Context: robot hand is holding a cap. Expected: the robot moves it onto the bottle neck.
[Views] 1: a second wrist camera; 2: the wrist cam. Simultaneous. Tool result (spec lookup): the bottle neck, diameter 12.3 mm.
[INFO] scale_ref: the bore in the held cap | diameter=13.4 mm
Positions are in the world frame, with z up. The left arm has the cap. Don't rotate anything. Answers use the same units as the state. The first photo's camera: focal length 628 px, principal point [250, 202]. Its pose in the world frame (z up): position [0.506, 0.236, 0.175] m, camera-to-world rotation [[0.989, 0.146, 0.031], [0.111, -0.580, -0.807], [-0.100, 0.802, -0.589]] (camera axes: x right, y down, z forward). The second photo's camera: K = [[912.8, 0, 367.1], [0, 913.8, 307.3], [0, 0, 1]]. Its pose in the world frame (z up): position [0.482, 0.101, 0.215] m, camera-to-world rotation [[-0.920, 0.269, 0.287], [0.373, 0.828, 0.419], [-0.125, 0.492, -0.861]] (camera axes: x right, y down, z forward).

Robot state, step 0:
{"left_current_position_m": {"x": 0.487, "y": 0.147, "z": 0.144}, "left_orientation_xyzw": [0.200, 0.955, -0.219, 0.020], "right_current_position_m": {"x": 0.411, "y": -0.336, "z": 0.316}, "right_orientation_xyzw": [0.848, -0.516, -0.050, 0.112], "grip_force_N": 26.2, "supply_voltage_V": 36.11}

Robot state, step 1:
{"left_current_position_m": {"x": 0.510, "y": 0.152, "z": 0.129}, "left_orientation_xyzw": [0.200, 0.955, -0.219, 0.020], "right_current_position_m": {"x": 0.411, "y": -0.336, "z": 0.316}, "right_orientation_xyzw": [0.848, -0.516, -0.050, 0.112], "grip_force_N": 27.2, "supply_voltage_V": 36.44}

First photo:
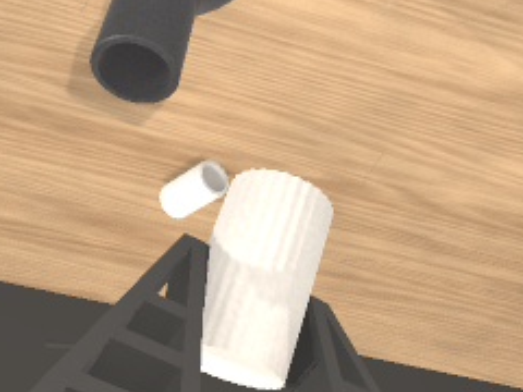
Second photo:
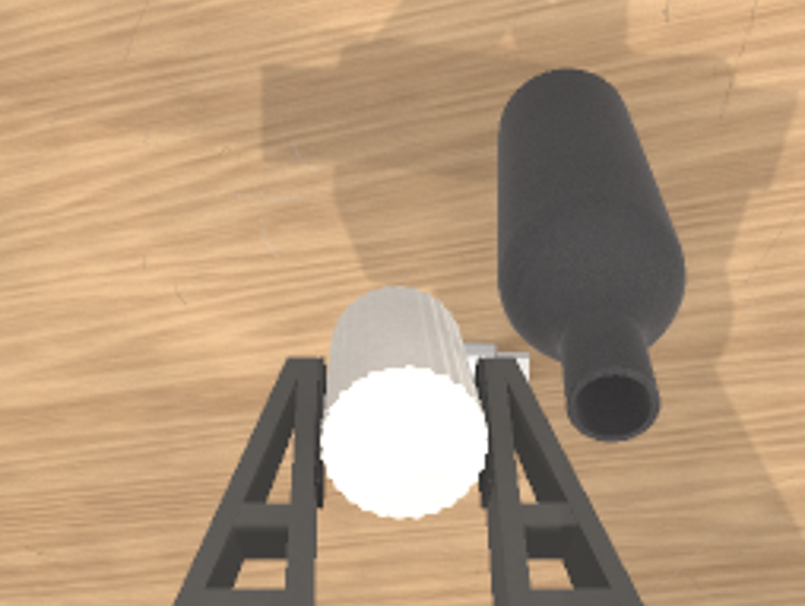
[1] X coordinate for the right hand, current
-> 0.411
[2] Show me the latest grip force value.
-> 27.2 N
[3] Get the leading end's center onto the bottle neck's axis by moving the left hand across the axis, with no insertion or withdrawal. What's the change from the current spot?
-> {"x": -0.023, "y": 0.019, "z": 0.000}
